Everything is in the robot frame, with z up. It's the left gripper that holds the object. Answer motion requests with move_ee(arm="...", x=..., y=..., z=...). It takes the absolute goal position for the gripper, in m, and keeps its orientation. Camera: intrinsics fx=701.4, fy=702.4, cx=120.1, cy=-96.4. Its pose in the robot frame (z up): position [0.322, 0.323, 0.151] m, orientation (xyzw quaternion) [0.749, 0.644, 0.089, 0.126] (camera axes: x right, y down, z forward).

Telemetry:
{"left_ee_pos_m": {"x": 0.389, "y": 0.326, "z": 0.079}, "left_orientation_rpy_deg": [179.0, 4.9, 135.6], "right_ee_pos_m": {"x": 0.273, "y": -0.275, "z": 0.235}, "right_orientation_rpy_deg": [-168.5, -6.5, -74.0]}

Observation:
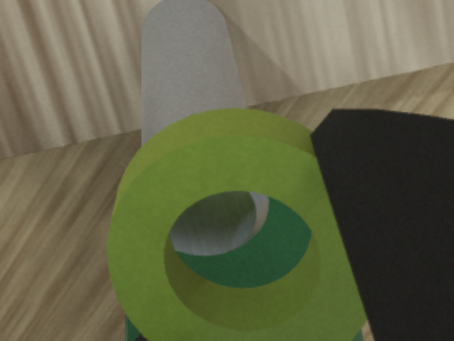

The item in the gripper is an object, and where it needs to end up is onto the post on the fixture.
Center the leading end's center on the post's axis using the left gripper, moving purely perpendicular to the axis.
move_ee(arm="left", x=0.392, y=0.322, z=0.079)
